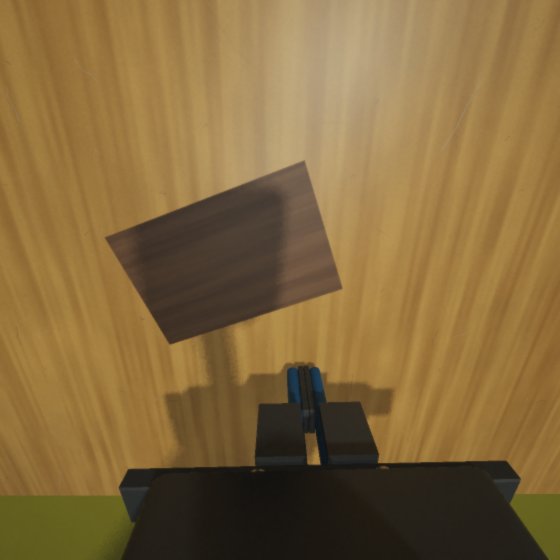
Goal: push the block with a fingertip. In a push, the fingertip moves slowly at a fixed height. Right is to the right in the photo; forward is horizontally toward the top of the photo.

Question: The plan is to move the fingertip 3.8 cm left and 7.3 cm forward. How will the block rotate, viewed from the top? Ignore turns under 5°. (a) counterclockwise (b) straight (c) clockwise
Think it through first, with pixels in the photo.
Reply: The push goes from (303, 375) to (206, 215).
In the photo, it goes mostly up.
The center of mass is at (239, 243). Projected to the push's height, it's at (245, 232).
The push's line passes left of the center of mass.
Pushing up, left of the center of mass, turns it clockwise.
Answer: c
